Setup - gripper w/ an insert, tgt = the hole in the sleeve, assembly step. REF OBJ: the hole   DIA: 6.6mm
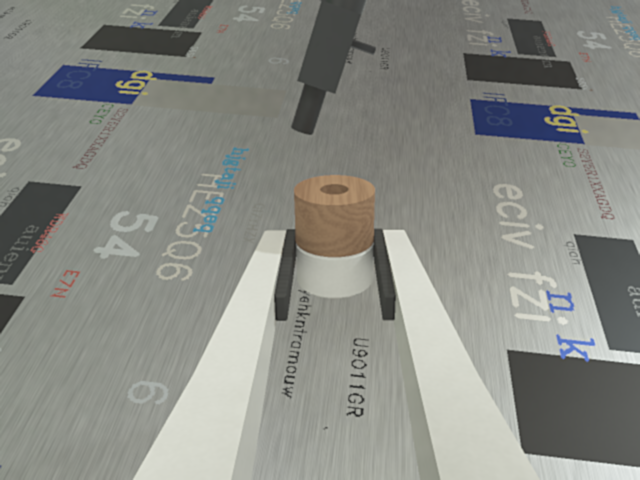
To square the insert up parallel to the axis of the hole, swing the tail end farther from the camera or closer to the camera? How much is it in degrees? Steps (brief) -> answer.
If it were straight, the insert would be seen about 74° from end-on
It's seen about 80° from end-on
Its tail end leans 80 - 74 = 6° farther from the camera, so its tip points closer to the camera
Final answer: Closer, 6 degrees

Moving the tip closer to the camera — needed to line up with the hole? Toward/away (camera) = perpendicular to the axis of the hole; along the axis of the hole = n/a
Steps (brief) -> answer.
Tip at [301, 131], hole at [334, 189]
Gap along the axis ≈ 9.0 mm
Pushed straight in, it lands at [302, 165]
Its miss has a component of 24.0 px farther from the camera
Scale that way ≈ 1.45 px/mm
Offset = 24.0 / 1.45 = 16.6 mm
Final answer: Yes

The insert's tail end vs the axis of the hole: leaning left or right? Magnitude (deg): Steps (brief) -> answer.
Tip at [301, 131]
30 mm back along its center line: [340, 7]
If it were straight, that would be at [298, 0]
The difference has a component of 42.8 px right
At about 4.39 px/mm, that's 42.8 / 4.39 = 9.7 mm
Its tail end leans asin(9.7 / 30) = 19° that way, so its tip points left
Final answer: Right, 19 degrees

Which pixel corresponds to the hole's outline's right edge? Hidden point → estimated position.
[348, 188]

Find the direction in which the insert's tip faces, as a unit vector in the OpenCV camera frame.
[-0.31, 0.89, 0.32]
